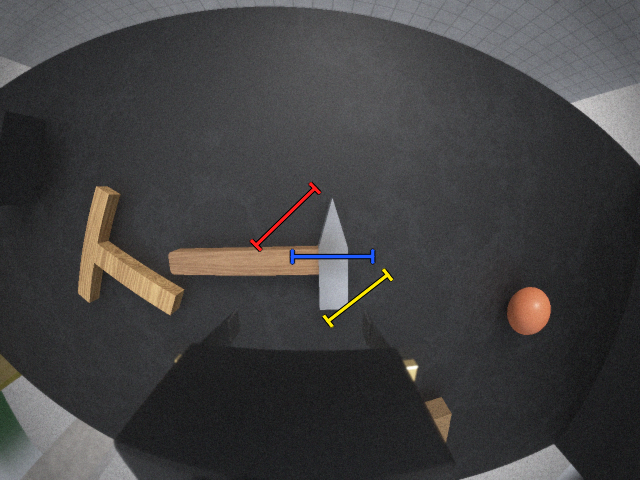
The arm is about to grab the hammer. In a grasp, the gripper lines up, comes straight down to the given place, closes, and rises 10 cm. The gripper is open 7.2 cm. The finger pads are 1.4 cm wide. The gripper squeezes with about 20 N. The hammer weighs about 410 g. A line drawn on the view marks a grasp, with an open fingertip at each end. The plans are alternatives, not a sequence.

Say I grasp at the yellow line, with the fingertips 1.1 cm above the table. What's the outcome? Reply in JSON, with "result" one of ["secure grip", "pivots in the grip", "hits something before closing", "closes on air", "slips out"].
{"result": "slips out"}

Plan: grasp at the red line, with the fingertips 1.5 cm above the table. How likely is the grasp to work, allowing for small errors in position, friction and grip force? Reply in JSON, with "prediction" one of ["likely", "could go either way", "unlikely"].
{"prediction": "unlikely"}

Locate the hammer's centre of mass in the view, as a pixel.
[324, 263]
